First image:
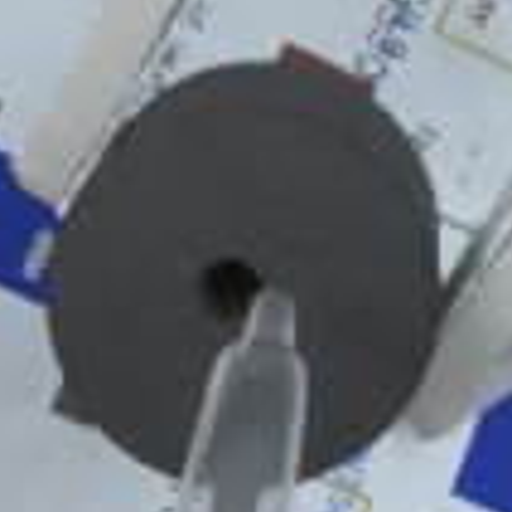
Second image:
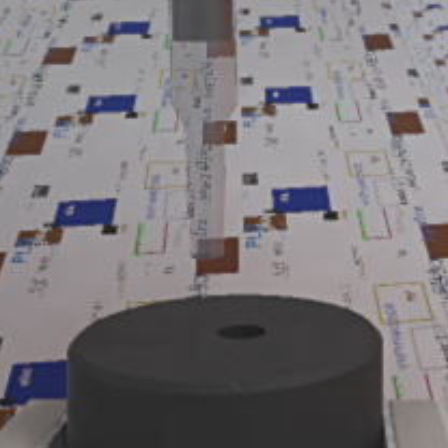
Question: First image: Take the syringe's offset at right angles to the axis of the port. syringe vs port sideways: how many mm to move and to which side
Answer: 5.3 mm, left

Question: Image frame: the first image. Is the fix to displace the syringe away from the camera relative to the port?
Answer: Yes

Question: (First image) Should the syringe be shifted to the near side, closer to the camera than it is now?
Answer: No

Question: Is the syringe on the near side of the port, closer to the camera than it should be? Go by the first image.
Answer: Yes
